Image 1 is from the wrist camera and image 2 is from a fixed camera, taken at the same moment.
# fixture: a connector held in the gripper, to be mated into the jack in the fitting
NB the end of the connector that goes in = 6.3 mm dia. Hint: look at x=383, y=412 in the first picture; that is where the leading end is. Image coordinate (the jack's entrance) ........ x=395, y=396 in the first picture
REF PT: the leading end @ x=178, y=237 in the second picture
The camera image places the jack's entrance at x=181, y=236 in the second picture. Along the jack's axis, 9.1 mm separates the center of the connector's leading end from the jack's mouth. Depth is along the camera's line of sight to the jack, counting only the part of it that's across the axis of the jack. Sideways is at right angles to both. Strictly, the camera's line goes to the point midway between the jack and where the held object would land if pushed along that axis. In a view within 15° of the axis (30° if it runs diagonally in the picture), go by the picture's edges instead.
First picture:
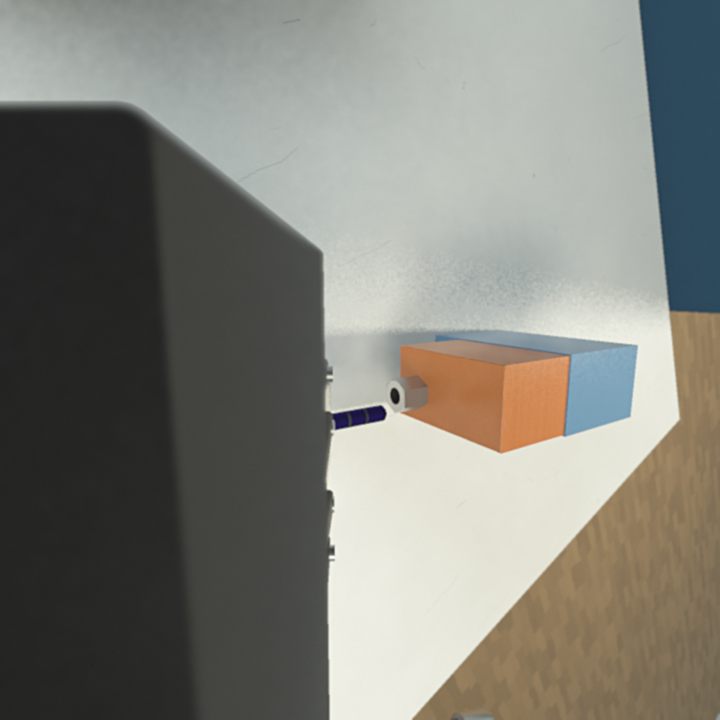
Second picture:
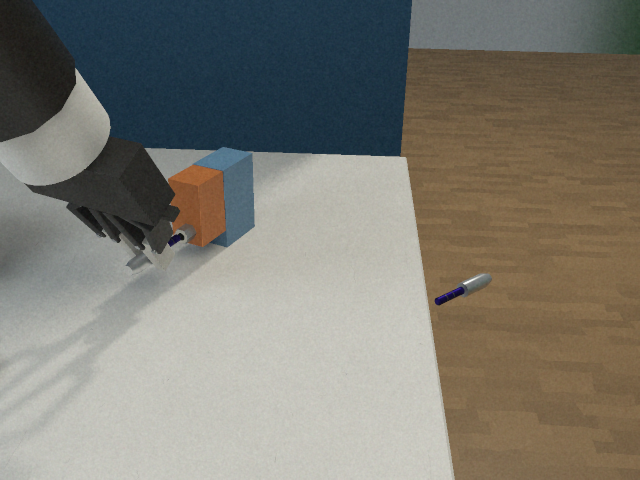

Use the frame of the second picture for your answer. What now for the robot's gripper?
Move the connector 1.1 mm down in the image and 6.5 mm away from the camera. Then push it straight in.
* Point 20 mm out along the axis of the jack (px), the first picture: x=353, y=403
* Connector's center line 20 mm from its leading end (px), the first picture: x=338, y=420
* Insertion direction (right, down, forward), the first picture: [0.85, -0.09, 0.52]
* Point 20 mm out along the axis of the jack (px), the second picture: x=166, y=246
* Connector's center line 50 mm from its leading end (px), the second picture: x=138, y=264
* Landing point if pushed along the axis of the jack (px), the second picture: x=184, y=232
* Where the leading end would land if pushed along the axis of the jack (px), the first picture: x=402, y=409

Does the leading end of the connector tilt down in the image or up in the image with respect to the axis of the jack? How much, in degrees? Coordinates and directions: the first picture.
0 degrees
